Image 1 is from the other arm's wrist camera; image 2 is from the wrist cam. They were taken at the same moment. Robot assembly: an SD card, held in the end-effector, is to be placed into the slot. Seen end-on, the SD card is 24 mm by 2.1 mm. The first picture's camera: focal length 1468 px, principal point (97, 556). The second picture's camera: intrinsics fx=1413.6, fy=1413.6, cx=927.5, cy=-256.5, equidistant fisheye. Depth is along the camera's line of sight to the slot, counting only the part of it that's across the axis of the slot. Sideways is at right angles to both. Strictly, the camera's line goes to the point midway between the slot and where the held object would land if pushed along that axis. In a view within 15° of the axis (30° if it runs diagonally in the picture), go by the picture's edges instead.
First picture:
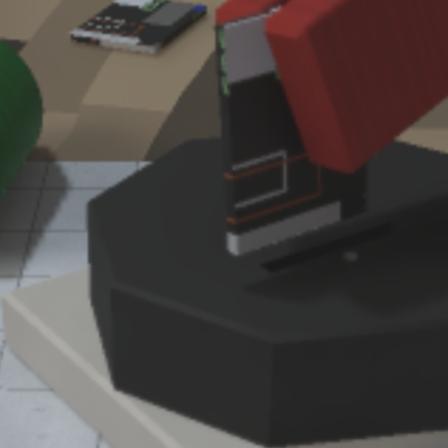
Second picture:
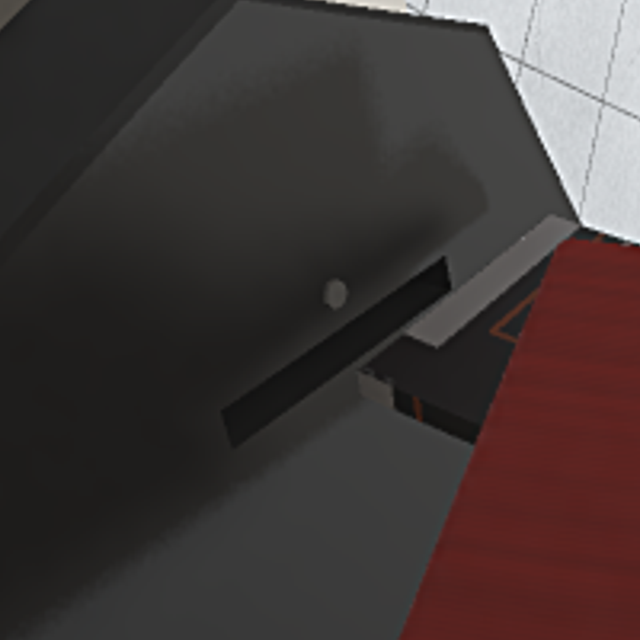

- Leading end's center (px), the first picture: (299, 232)
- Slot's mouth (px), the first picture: (332, 246)
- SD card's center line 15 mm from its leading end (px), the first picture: (295, 130)
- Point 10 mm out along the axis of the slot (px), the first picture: (337, 185)
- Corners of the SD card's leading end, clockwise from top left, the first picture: (229, 253), (357, 209), (367, 212), (237, 256)
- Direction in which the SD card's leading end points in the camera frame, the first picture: [0.11, 0.84, 0.53]
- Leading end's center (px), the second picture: (459, 298)
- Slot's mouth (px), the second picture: (345, 346)
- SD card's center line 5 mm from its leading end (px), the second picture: (516, 320)
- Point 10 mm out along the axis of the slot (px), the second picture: (454, 379)
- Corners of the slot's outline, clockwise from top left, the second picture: (220, 411), (445, 254), (452, 290), (232, 450)
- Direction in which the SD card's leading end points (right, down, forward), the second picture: [-0.94, -0.14, 0.31]
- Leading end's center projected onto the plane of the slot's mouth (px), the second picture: (406, 284)
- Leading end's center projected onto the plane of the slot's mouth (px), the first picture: (297, 263)
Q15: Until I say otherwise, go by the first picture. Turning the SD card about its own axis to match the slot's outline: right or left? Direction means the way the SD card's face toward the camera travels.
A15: Left
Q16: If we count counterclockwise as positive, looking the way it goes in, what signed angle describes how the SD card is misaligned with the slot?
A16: 2°
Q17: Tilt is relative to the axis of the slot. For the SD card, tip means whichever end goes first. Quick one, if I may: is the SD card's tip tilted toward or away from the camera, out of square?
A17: Toward
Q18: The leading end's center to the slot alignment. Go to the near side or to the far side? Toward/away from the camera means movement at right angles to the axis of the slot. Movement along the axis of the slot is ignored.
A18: Far side
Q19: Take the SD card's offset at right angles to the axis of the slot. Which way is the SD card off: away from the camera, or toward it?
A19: toward
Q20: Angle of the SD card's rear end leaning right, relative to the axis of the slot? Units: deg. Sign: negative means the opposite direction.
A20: -5
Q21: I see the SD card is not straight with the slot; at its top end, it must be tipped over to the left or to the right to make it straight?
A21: It must be tipped to the right.
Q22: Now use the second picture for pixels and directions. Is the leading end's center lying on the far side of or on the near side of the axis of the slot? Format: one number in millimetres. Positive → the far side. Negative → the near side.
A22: 5.1
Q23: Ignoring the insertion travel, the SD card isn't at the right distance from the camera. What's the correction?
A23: Bring it closer to the camera.
